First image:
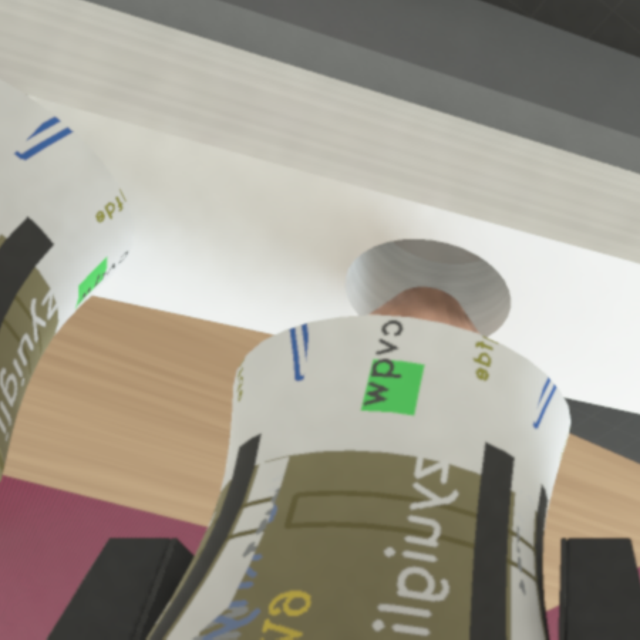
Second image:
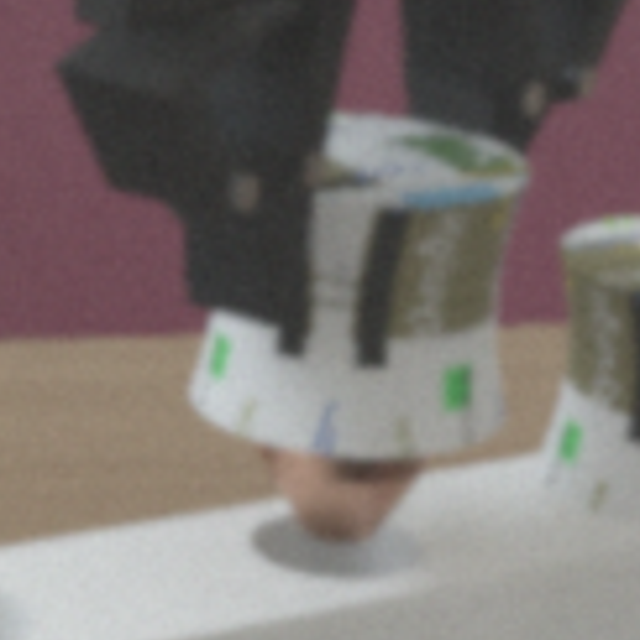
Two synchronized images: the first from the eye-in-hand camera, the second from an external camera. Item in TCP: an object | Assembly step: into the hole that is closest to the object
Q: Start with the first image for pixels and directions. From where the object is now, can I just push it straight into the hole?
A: Yes. It's lined up and straight, so slide it straight in.
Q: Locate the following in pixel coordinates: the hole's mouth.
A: (429, 297)
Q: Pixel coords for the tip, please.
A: (427, 309)
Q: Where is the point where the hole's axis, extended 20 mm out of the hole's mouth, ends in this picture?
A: (408, 405)
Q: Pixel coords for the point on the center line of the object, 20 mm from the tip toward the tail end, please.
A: (407, 420)
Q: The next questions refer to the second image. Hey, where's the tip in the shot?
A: (338, 530)
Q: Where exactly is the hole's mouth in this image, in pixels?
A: (337, 545)
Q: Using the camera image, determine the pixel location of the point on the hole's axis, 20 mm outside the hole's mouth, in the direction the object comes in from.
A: (348, 416)
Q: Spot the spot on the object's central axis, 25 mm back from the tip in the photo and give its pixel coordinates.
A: (351, 367)
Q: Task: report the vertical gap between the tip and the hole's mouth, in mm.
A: 2.4 mm
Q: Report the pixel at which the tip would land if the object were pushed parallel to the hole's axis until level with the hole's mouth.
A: (337, 545)
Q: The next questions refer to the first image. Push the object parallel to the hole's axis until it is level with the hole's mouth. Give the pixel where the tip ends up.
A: (430, 297)
